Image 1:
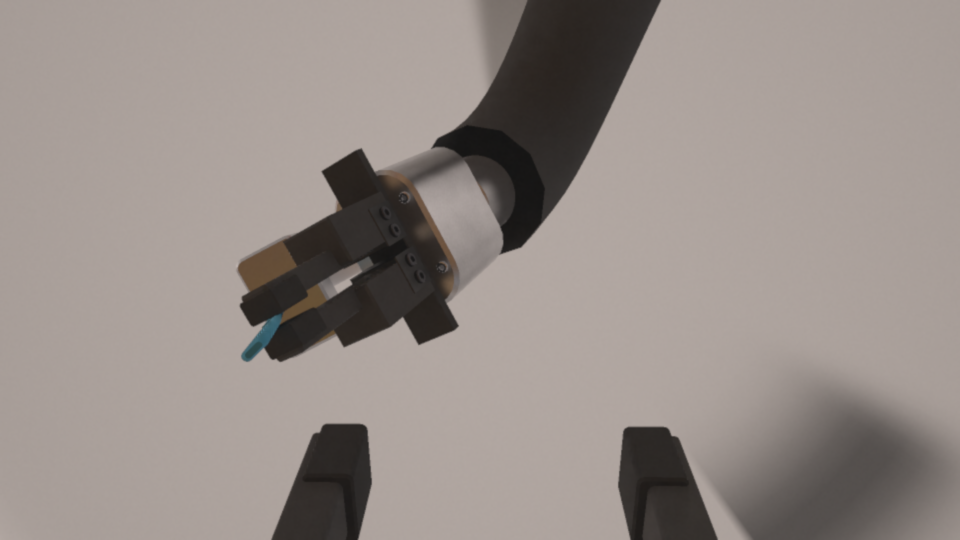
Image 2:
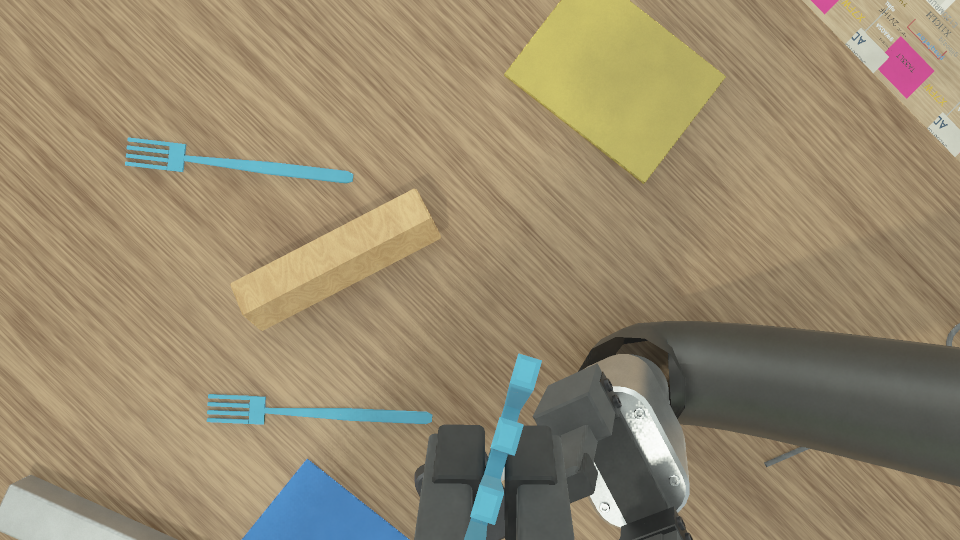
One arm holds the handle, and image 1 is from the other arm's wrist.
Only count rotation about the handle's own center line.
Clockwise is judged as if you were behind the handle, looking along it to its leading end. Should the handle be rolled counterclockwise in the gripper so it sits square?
yes

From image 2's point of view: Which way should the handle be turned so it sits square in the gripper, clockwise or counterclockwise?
counterclockwise
